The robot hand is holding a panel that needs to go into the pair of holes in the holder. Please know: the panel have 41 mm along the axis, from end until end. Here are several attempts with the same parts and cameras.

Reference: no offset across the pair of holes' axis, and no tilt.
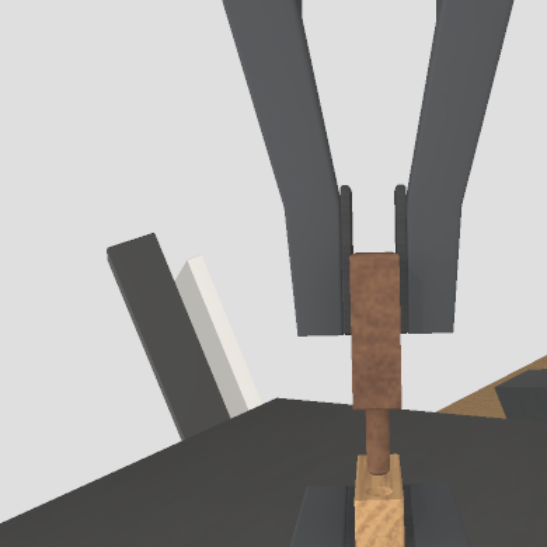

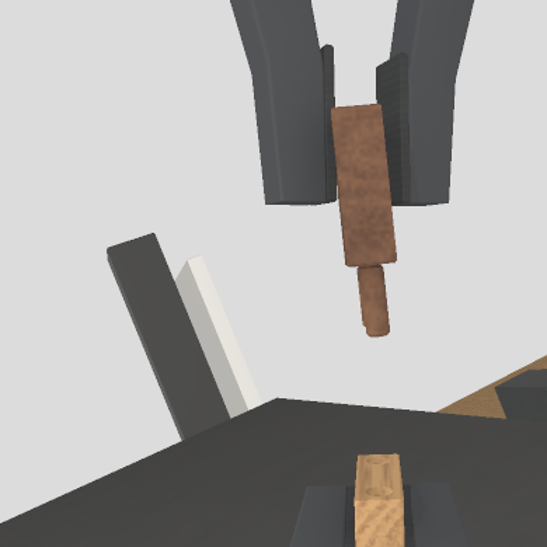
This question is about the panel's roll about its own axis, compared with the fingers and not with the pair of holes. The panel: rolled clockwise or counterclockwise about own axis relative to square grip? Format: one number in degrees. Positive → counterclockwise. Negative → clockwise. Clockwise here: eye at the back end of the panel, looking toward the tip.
-21

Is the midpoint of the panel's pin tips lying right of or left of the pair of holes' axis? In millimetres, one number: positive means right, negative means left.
0.0

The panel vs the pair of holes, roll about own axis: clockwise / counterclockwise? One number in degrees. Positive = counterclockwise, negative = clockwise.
3

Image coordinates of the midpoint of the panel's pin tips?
x=375, y=331

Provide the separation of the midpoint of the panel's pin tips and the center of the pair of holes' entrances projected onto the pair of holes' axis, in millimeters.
29.1 mm

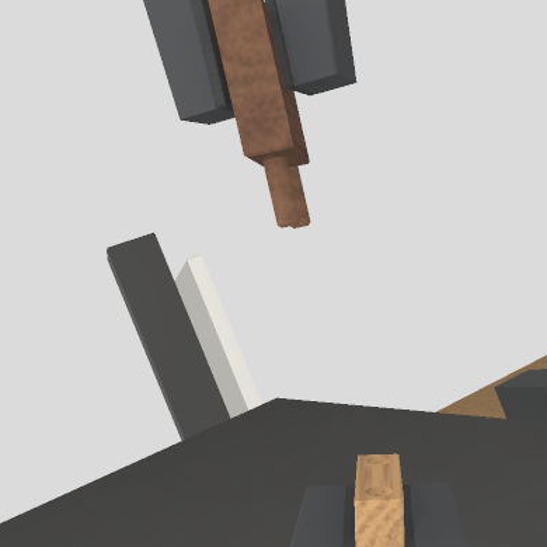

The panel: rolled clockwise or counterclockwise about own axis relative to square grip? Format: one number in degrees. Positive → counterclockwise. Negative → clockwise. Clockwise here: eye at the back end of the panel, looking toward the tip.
18

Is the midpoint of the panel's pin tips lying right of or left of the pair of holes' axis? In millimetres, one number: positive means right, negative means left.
-15.2

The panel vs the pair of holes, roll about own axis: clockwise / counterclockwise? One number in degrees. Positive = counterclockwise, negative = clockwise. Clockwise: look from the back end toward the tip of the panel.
0

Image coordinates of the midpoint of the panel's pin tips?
x=295, y=226

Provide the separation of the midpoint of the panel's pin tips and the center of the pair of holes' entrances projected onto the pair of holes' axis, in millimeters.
49.7 mm

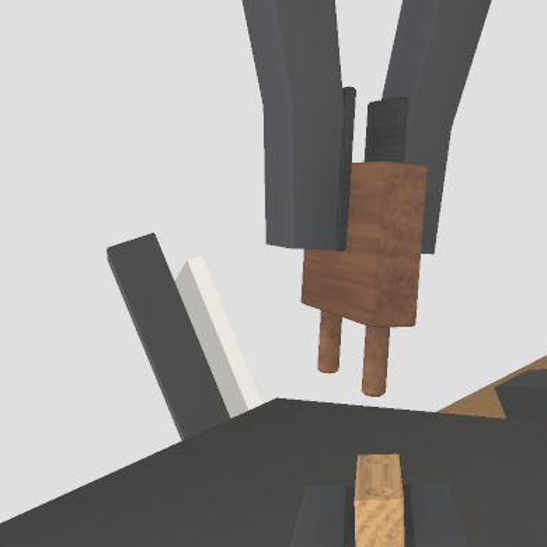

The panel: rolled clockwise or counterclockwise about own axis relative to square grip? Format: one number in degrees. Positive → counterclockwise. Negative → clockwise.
-3

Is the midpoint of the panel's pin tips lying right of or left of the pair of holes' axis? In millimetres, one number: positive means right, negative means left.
-5.3

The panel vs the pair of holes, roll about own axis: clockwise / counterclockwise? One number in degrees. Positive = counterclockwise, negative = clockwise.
29

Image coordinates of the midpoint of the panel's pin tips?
x=349, y=382

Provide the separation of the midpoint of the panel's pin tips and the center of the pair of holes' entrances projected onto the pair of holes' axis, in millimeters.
19.9 mm

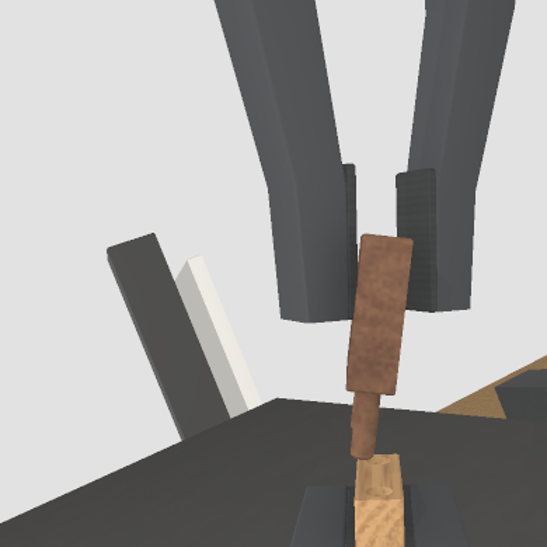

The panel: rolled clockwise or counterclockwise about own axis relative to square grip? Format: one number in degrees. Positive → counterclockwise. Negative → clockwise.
-31

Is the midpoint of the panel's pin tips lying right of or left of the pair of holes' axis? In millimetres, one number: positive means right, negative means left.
-3.3

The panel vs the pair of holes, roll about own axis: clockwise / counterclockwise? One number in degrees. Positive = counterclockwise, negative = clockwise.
2

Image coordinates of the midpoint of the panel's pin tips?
x=361, y=442

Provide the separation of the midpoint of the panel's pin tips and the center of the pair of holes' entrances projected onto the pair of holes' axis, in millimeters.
7.1 mm
